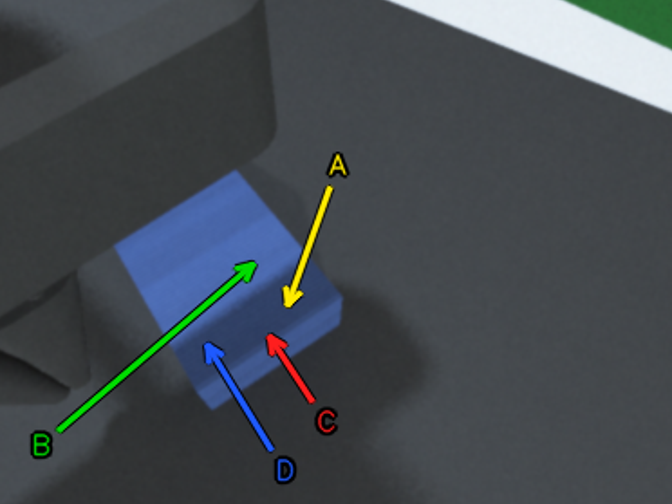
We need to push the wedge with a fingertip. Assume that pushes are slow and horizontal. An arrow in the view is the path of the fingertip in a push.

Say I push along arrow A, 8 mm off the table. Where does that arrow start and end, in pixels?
From [329, 188] to [288, 304]

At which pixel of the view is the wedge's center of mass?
[227, 283]

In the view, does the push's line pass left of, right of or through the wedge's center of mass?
Right of it

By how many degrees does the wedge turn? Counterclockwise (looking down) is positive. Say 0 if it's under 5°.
-24
